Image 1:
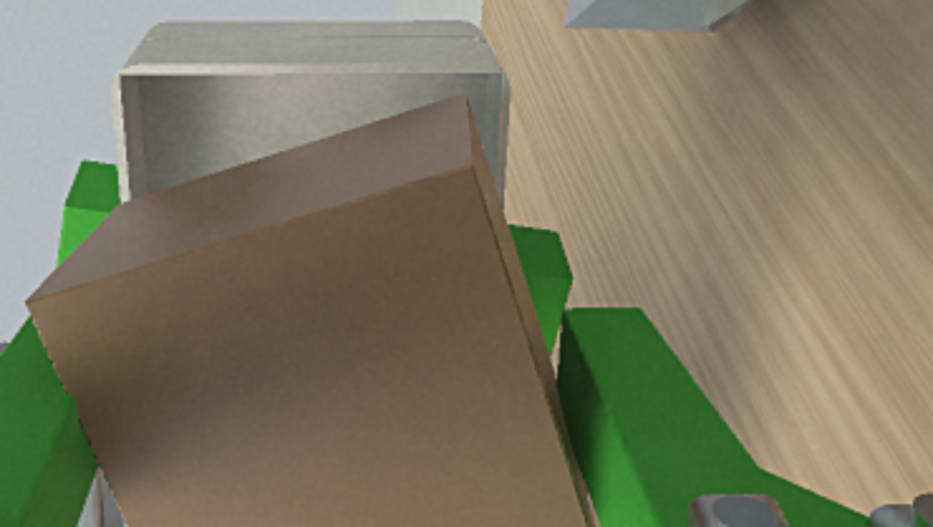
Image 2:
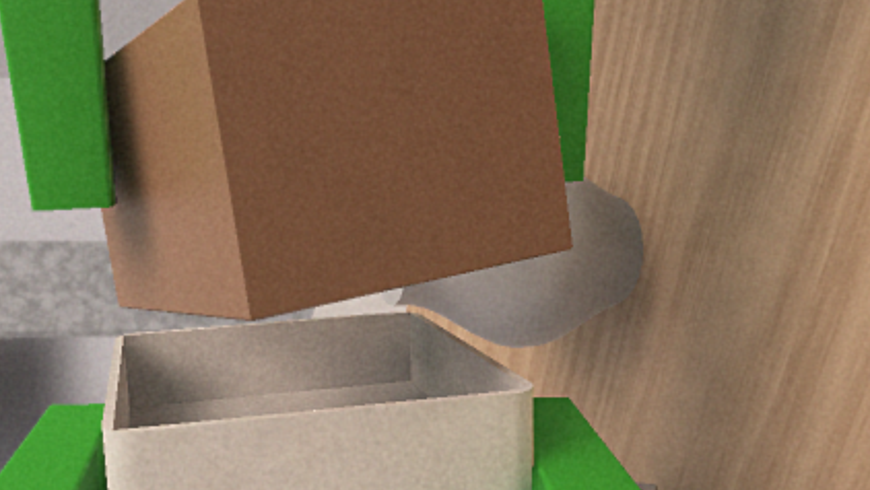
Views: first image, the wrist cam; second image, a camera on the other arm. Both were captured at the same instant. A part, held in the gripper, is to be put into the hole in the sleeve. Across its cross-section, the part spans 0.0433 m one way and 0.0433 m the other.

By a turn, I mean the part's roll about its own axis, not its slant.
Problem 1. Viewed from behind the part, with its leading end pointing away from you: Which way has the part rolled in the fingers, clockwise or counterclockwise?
counterclockwise
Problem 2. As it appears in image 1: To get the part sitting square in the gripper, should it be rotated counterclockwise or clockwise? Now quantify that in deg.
clockwise, 19°
